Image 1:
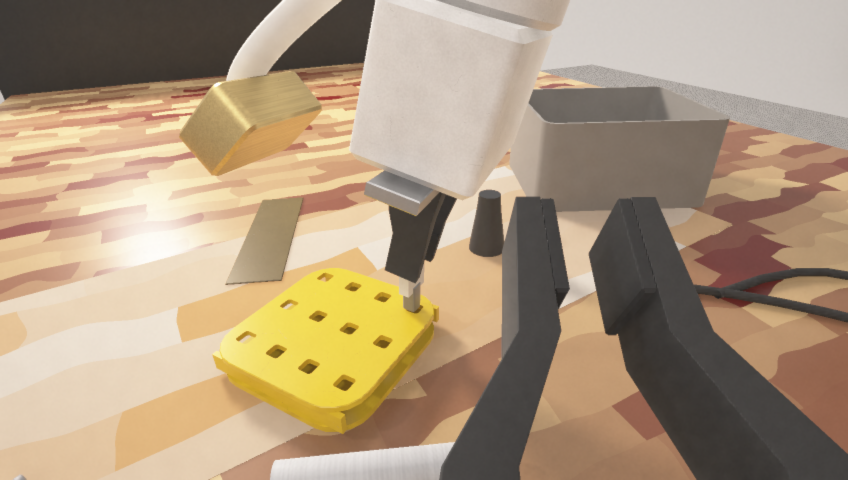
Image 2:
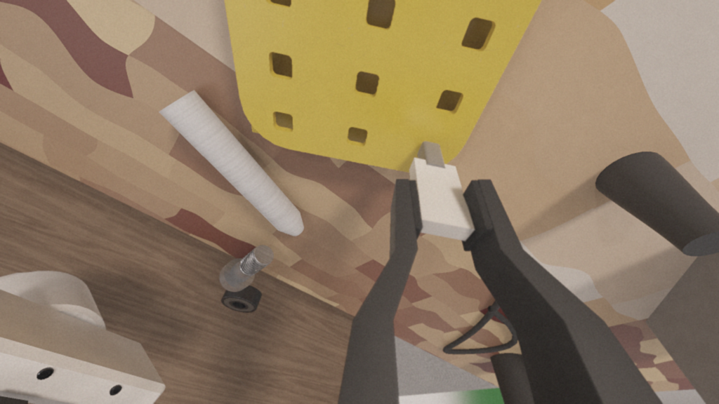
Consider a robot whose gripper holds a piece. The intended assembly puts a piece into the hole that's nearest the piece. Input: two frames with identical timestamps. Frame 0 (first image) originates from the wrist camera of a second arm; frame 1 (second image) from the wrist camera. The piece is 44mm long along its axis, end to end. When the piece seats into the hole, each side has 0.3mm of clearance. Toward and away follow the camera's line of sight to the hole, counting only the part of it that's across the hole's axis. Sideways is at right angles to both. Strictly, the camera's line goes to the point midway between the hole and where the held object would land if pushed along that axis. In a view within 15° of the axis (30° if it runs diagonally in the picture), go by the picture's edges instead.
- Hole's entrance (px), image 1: [414, 308]
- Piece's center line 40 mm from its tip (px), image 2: [442, 219]
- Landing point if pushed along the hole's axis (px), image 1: [411, 308]
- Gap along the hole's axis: 1.0 mm
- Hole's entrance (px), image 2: [428, 151]
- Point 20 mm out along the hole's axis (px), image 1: [413, 278]
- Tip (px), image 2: [428, 149]
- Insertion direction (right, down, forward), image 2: [0.08, -0.68, 0.73]
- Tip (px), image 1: [411, 306]
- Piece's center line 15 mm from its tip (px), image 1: [411, 285]
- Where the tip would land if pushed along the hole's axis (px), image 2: [428, 148]

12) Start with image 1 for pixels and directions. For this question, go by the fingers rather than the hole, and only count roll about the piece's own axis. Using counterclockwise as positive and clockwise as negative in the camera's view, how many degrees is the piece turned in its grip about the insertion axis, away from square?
-10.9°
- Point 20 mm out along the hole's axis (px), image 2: [435, 179]
